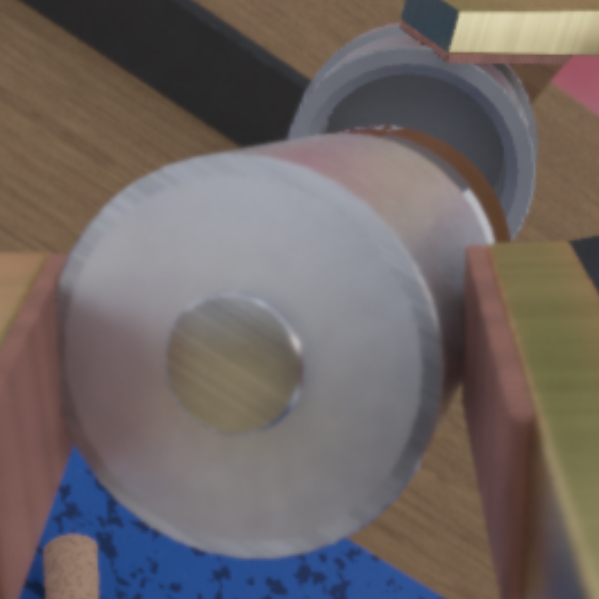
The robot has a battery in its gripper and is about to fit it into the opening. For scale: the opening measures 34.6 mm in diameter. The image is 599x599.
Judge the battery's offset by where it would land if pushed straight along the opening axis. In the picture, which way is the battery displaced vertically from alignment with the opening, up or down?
Up

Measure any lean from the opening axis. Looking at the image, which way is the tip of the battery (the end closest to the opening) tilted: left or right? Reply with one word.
right

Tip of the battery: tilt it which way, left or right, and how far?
7° to the left

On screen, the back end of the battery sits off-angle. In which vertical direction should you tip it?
Down

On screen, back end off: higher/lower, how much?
Higher, 8°
